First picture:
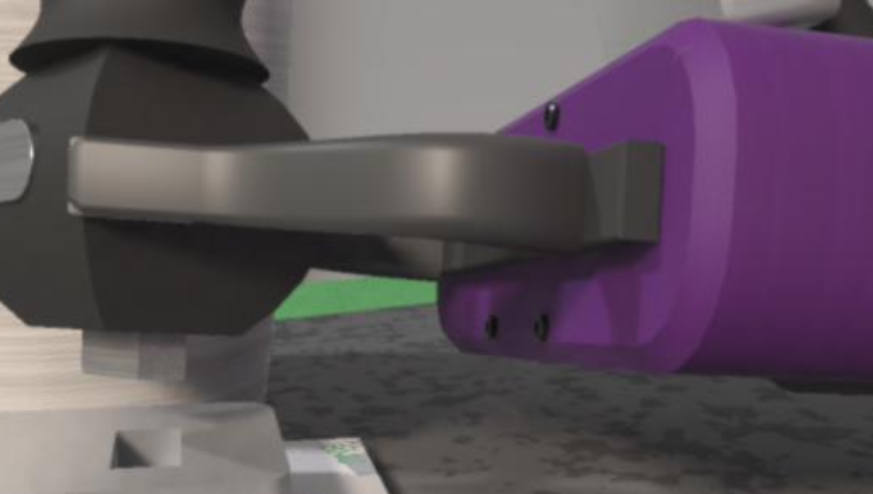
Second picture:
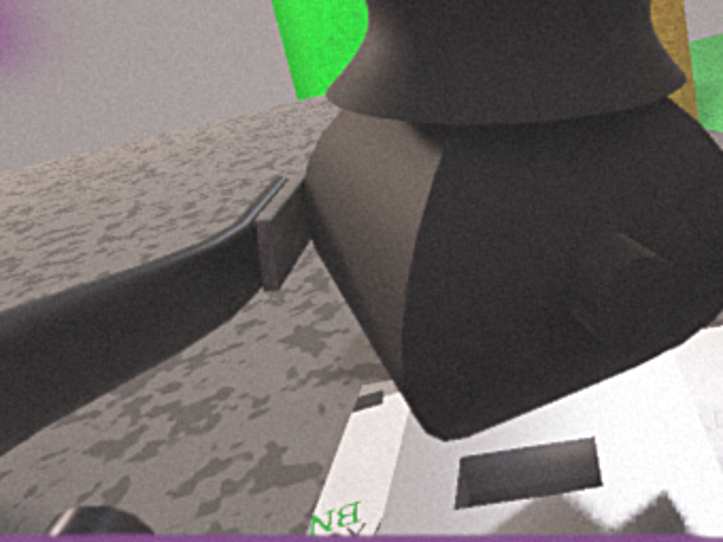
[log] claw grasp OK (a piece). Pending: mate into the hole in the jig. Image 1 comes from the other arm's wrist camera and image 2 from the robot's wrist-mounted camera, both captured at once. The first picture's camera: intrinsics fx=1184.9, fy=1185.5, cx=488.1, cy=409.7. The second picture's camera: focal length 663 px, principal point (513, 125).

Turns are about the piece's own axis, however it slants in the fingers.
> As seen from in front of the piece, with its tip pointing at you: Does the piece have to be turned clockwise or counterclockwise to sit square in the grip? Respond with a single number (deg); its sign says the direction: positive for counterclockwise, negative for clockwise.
29.6
